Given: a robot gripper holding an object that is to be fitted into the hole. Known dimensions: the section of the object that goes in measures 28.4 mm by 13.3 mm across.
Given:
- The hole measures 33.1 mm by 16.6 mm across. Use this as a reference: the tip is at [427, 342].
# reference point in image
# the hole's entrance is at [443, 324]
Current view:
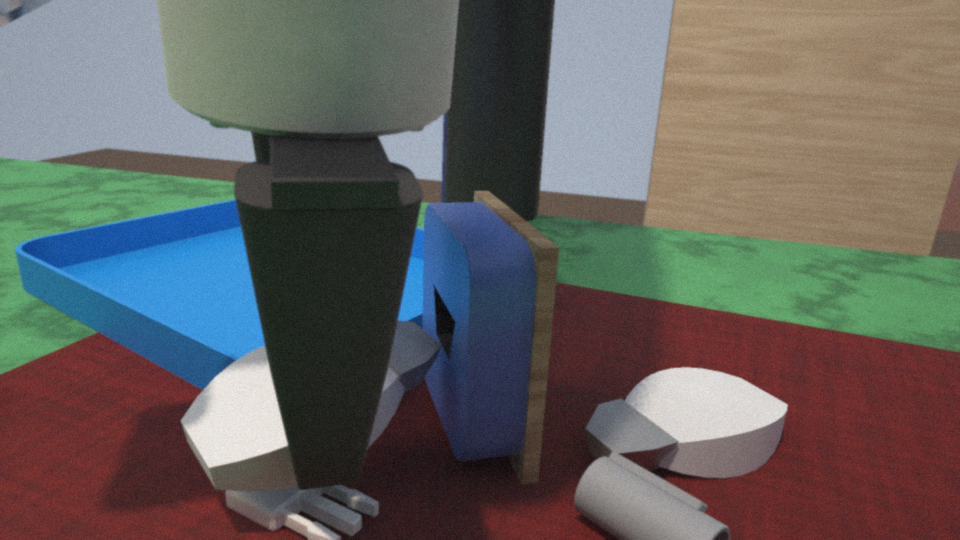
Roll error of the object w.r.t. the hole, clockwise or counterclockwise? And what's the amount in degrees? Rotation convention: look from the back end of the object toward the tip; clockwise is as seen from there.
10.8° clockwise
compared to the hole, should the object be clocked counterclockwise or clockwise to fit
counterclockwise
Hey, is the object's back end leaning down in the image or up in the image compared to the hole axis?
down
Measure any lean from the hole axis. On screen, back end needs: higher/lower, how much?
Higher, 19.0°
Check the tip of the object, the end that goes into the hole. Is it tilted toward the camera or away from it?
Away from it
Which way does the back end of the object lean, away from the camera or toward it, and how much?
Toward the camera, 17.7 degrees.
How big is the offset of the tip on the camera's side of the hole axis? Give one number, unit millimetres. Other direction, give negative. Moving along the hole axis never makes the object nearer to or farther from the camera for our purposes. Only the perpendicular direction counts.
-1
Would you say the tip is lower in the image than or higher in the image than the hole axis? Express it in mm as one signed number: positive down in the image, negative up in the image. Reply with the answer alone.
5
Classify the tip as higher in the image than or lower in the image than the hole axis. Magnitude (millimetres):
5 mm lower
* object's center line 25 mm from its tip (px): [363, 373]
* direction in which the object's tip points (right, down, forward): [0.77, -0.34, 0.54]
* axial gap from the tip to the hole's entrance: 5 mm
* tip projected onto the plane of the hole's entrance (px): [443, 340]
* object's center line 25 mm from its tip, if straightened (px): [352, 348]
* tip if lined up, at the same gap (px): [427, 325]
